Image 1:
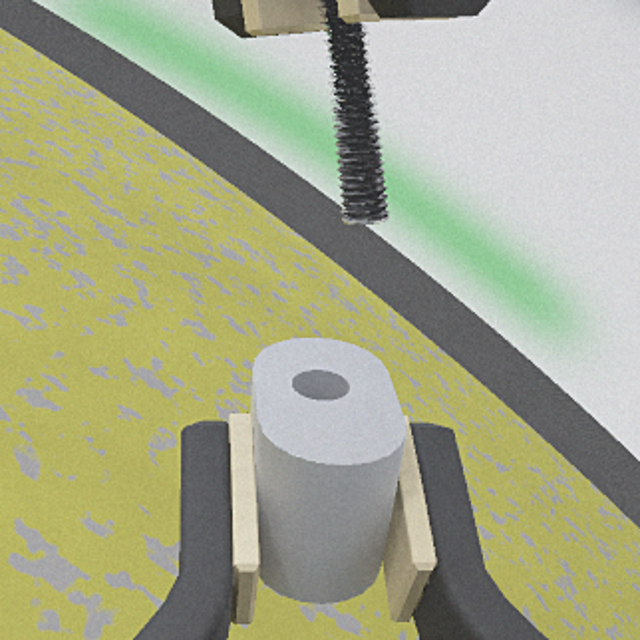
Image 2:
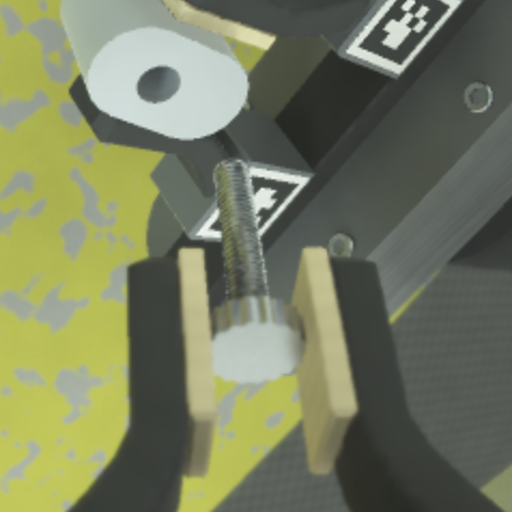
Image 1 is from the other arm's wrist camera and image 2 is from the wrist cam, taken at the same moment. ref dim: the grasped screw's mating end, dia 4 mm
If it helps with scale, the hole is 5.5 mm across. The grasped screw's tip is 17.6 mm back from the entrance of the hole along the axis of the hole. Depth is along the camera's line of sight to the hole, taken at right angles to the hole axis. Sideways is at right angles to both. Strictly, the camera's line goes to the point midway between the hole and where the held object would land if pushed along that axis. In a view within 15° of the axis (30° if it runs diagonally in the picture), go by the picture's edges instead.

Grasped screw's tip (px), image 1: [366, 220]
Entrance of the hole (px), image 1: [320, 384]
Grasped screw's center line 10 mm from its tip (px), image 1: [353, 99]
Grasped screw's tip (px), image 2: [231, 171]
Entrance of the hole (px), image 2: [158, 84]
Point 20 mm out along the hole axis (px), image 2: [209, 193]
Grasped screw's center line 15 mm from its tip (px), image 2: [245, 278]
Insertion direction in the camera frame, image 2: [-0.24, -0.76, 0.60]
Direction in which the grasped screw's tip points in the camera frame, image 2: [-0.01, -0.80, 0.60]
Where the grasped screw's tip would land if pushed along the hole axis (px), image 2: [184, 78]
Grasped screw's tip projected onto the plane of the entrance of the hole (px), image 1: [346, 399]

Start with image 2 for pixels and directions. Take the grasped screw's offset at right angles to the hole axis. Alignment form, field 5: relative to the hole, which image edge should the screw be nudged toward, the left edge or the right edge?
Left edge

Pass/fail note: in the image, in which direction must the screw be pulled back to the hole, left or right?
Left

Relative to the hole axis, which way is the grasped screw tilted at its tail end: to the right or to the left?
Left
